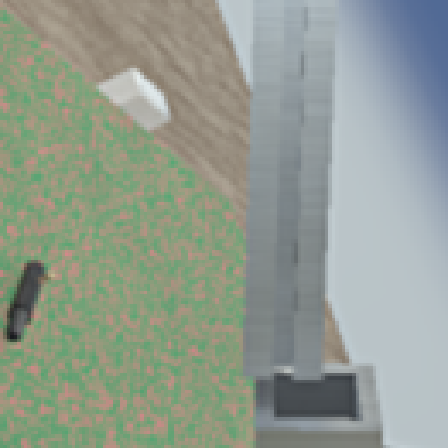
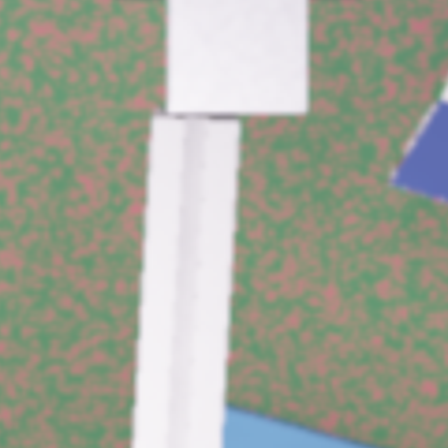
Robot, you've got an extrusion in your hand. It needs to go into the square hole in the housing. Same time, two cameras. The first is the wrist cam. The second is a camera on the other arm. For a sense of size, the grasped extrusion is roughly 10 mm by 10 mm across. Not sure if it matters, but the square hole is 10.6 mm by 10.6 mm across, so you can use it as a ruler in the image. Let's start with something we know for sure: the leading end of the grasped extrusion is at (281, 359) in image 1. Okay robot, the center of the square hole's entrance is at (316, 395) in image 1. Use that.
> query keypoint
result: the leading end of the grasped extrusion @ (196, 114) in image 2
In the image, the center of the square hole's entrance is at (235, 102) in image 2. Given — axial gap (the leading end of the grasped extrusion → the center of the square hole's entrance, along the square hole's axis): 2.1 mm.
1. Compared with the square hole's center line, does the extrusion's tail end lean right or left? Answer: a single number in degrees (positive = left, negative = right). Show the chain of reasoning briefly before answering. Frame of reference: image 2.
Tip at (196, 114)
30 mm back along its center line: (182, 360)
If it were straight, that would be at (195, 358)
The difference has a component of 13.2 px left
At about 8.22 px/mm, that's 13.2 / 8.22 = 1.6 mm
Its tail end leans asin(1.6 / 30) = 3° that way, so its tip points right
Answer: 3
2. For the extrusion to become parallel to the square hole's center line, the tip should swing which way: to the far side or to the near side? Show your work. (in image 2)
Tip at (196, 114)
30 mm back along its center line: (182, 360)
If it were straight, that would be at (195, 358)
The difference has a component of 2.2 px to the near side
At about 2.69 px/mm, that's 2.2 / 2.69 = 0.8 mm
Its tail end leans asin(0.8 / 30) = 2° that way, so its tip points to the far side
Answer: near side
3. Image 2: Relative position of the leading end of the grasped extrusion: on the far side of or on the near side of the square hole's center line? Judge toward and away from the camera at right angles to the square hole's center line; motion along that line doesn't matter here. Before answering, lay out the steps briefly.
Image 2: tip at (196, 114), square hole at (235, 102)
Image 1: tip at (281, 359), square hole at (316, 395)
Let g be the gap along the axis, d the offset away from image 2's camera, and s the offset to the right in image 2
s ≈ -4.7 mm
In image 2 it looks 1.5 mm out along the axis: 0.99 g - 0.14 d = 1.5
In image 1 it looks -4.5 mm across the axis (right is positive): -1.0 d + 0.05 s = -4.5
Solving: g = 2.1 mm, d = 4.3 mm
Answer: far side
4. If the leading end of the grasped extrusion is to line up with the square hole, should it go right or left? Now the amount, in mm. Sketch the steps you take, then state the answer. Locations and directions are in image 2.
Tip at (196, 114), square hole at (235, 102)
Gap along the axis ≈ 2.1 mm
Pushed straight in, it lands at (196, 96)
Its miss has a component of 39.4 px left
Scale that way ≈ 8.41 px/mm
Offset = 39.4 / 8.41 = 4.7 mm
Answer: 4.7 mm right
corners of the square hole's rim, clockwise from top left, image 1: (273, 371), (356, 373), (362, 420), (274, 418)
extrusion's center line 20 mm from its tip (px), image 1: (286, 209)
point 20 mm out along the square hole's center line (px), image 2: (234, 270)
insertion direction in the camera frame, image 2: [0.00, -1.00, -0.07]
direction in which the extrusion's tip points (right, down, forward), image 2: [0.06, -1.00, -0.04]
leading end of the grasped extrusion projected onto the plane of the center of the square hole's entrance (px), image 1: (281, 374)
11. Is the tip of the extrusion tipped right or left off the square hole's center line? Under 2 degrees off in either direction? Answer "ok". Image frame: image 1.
ok
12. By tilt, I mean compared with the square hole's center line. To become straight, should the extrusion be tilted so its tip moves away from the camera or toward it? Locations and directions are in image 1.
It should be tilted so its tip moves away from the camera.
